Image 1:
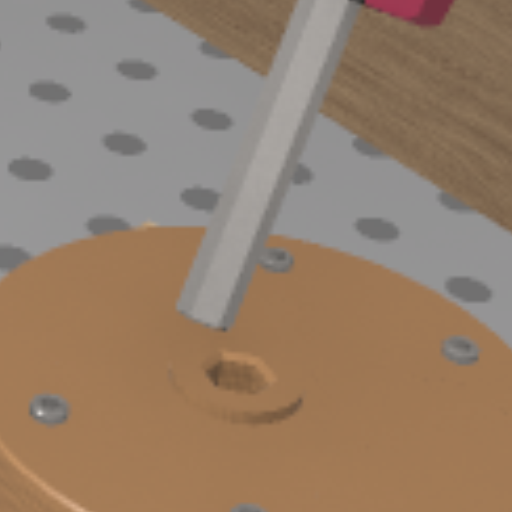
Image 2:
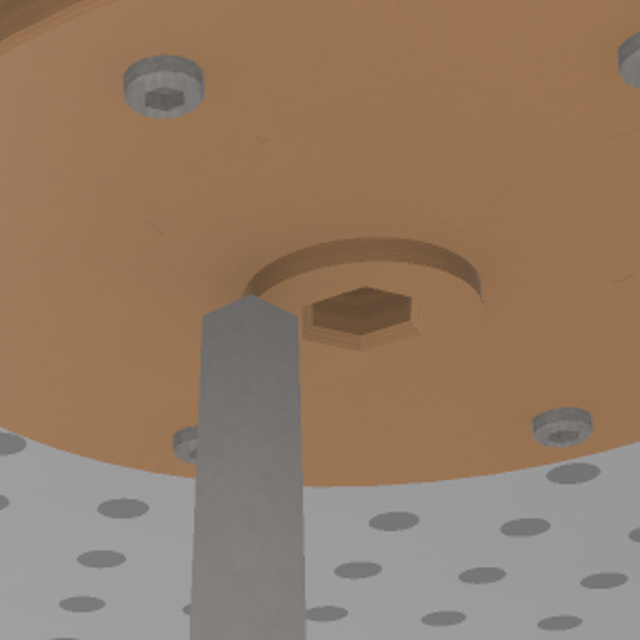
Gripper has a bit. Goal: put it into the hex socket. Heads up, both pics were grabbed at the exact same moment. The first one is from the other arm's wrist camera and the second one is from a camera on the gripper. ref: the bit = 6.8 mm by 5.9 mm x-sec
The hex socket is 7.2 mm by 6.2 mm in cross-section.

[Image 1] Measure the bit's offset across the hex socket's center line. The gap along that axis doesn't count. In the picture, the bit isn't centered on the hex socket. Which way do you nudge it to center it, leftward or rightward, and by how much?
Rightward, 5 mm

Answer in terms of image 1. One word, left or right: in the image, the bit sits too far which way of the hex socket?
left

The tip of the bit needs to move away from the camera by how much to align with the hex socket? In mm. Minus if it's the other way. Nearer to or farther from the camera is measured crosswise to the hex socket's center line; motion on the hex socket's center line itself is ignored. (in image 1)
-6

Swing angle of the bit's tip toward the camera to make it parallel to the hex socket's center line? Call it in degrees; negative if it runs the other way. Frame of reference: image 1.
-25

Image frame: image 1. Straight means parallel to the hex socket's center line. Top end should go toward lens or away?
toward
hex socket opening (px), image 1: (238, 372)
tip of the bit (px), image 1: (202, 321)
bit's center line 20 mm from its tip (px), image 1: (267, 157)
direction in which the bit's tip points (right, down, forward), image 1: [-0.36, 0.93, 0.10]
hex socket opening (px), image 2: (362, 320)
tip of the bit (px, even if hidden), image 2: (250, 335)
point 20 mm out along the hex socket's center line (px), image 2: (387, 622)
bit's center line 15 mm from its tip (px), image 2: (249, 493)
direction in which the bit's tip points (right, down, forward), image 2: [0.05, -0.59, 0.81]
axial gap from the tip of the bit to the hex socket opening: 2 mm
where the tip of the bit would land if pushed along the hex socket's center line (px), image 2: (248, 306)
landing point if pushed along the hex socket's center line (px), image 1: (199, 336)
